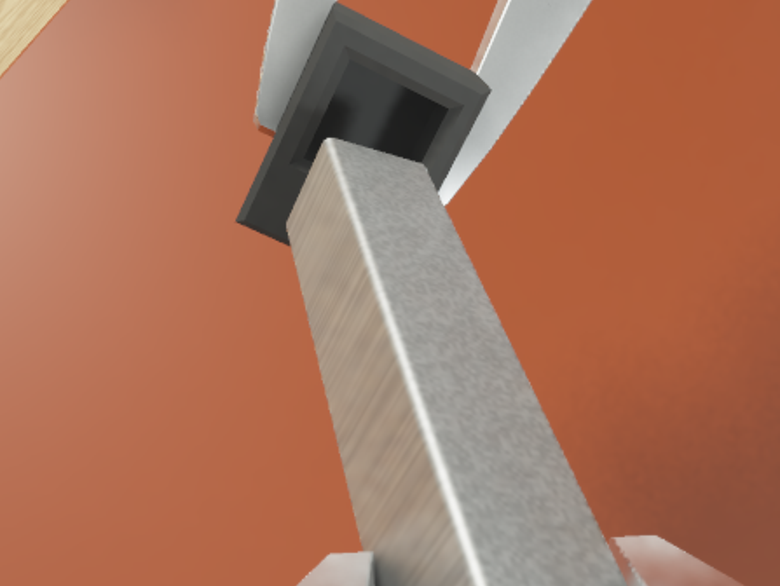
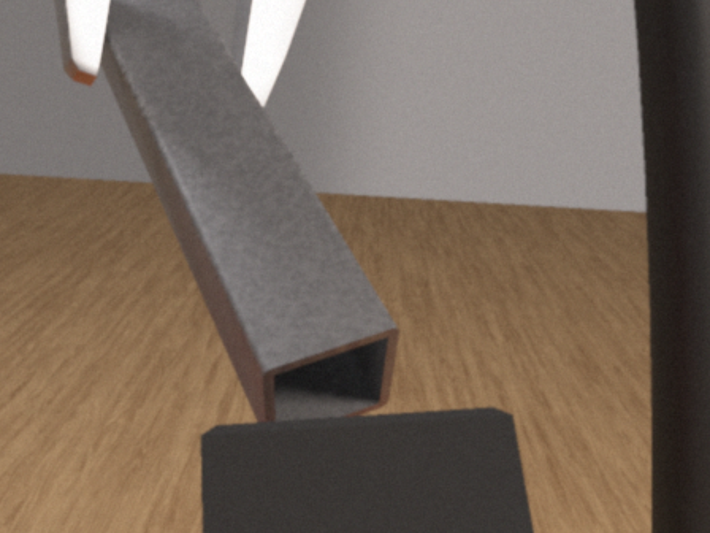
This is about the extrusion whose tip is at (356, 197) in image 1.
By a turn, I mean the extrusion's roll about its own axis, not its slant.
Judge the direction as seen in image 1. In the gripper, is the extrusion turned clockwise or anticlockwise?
clockwise

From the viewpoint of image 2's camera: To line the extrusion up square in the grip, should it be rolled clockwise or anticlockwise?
clockwise

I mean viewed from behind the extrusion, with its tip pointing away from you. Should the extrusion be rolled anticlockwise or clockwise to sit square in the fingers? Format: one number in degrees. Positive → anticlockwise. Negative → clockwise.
29

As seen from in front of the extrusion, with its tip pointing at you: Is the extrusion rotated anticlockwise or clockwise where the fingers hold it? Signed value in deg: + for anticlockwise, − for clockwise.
29
